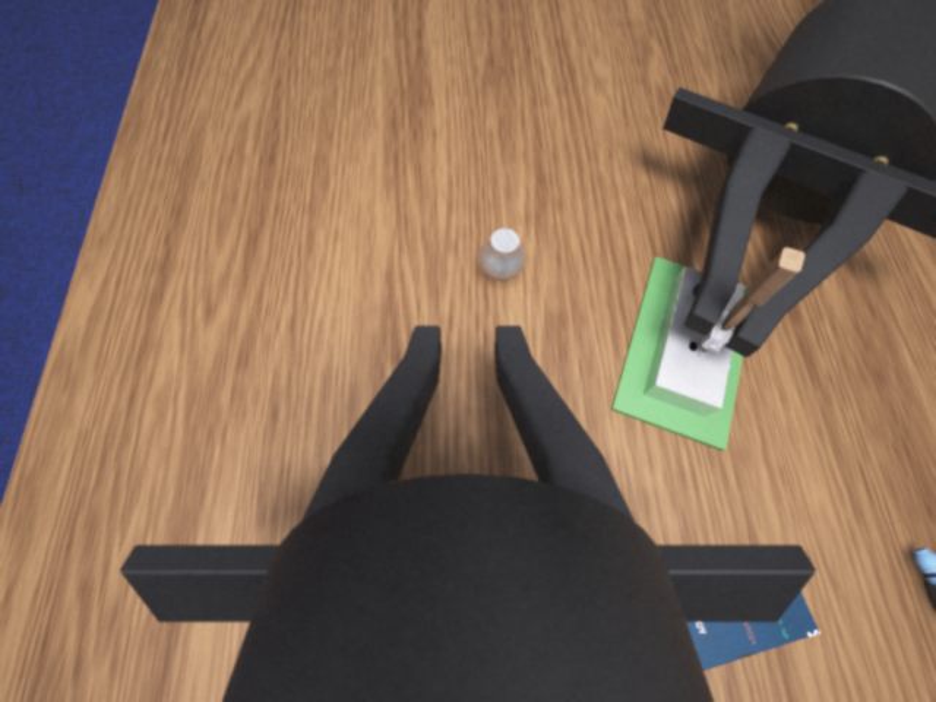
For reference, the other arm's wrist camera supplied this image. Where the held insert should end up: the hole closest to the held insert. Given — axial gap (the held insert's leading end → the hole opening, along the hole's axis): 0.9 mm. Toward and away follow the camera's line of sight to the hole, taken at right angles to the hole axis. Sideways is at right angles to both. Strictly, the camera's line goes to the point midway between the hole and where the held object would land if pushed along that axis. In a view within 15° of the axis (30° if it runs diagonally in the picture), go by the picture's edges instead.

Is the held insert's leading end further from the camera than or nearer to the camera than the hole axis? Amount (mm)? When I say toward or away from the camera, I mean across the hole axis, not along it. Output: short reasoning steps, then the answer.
Tip at (703, 346), hole at (693, 346)
Gap along the axis ≈ 0.9 mm
Pushed straight in, it lands at (702, 347)
Its miss has a component of 5.9 px further from the camera
Scale that way ≈ 2.04 px/mm
Offset = 5.9 / 2.04 = 2.9 mm
Answer: 2.9 mm further

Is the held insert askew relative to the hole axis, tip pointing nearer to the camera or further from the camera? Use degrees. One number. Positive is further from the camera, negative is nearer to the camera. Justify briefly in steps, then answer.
If it were straight, the held insert would be seen about 35° from end-on
It's seen about 26° from end-on
Its upper end leans 35 - 26 = 9° nearer to the camera, so its tip points further from the camera
Answer: 9

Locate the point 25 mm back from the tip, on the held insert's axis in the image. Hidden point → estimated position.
(725, 324)

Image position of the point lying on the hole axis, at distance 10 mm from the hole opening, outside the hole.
(704, 336)

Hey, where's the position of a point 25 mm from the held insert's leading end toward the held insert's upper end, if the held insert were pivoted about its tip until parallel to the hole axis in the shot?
(734, 321)

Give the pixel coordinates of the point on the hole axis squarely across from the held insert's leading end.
(694, 345)
